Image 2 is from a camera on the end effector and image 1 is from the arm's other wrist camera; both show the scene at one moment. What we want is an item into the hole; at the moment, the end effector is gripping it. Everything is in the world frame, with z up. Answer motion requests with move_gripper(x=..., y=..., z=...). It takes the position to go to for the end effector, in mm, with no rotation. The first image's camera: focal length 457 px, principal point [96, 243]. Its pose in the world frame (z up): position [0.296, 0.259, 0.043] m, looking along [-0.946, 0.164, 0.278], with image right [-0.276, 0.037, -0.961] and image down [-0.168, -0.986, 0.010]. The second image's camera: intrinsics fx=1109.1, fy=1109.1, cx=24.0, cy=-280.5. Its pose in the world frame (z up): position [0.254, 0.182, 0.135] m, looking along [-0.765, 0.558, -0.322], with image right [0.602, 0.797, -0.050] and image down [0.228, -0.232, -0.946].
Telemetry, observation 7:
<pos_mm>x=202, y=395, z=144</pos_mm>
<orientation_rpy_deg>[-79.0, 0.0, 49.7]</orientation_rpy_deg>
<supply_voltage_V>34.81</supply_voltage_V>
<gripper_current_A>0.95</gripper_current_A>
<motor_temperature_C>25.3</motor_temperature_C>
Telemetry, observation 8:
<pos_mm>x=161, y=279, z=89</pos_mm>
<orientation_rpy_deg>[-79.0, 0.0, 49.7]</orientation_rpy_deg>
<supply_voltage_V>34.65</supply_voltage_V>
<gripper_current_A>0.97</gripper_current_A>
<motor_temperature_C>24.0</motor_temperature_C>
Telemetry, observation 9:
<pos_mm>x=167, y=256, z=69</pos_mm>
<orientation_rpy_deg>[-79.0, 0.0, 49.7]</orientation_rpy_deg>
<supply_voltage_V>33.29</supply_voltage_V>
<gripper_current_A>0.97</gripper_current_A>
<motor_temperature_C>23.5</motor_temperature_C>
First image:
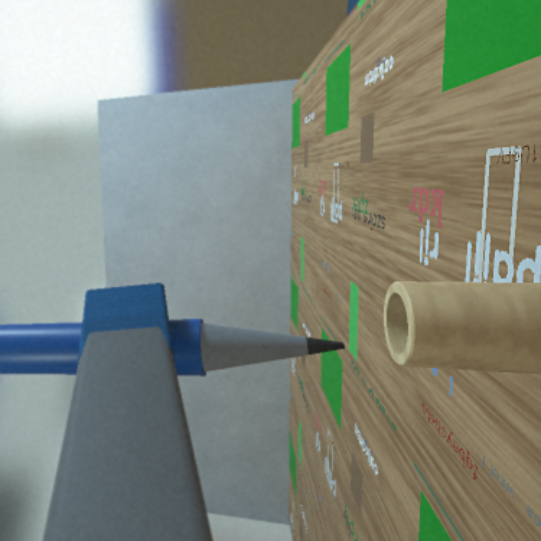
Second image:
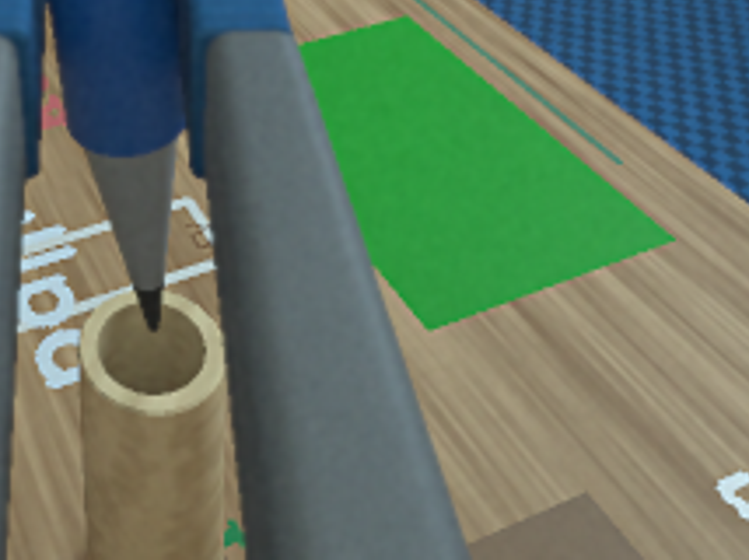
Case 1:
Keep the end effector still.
move_gripper(x=167, y=256, z=69)
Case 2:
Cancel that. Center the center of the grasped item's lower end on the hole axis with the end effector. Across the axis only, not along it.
move_gripper(x=160, y=262, z=69)
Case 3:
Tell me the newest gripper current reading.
0.97 A
